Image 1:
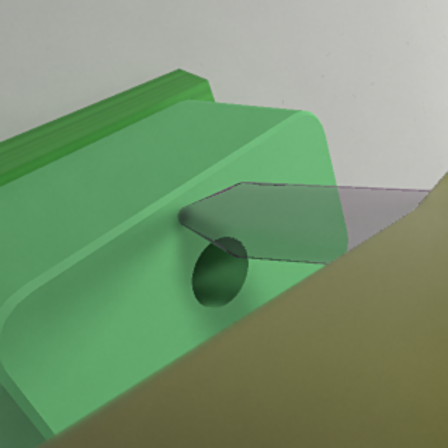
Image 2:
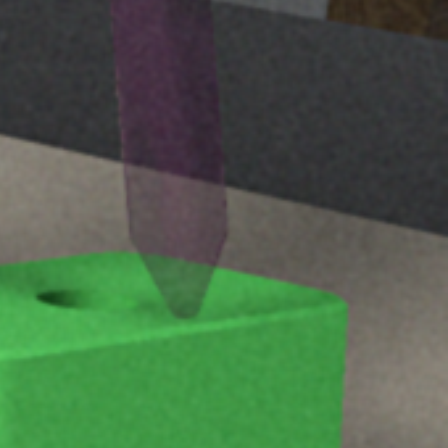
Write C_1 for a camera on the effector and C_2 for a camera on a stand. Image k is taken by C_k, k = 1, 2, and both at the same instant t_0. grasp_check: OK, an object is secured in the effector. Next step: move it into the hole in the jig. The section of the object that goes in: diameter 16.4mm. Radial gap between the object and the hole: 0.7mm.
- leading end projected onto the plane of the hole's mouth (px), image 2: (185,317)
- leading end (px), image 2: (185,314)
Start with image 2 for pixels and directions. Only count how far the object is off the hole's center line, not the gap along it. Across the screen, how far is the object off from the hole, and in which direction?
17 mm to the right
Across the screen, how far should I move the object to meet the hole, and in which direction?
17 mm to the left
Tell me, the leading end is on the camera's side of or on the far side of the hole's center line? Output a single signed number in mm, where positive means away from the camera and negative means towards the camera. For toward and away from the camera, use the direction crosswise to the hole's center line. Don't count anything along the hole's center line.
-10
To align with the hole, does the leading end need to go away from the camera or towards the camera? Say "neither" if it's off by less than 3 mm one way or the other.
away
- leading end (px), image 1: (184,216)
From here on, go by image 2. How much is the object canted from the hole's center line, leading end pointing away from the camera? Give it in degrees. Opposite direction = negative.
7
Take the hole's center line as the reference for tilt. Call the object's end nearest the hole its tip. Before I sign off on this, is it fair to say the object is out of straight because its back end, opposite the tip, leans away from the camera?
No
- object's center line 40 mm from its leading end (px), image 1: (353,226)
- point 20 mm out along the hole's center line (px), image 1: (287,288)
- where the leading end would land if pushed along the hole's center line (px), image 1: (182,215)
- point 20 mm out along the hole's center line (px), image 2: (92,189)
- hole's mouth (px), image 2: (87,300)
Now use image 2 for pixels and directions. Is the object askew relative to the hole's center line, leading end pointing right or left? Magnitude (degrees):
right, 7 degrees
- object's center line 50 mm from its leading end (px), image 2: (163,36)
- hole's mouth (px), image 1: (221,272)
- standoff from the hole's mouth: 1 mm
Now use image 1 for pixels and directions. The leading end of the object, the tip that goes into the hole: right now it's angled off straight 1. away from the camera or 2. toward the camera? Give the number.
2
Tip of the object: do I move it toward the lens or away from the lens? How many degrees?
Away from the lens, 7°
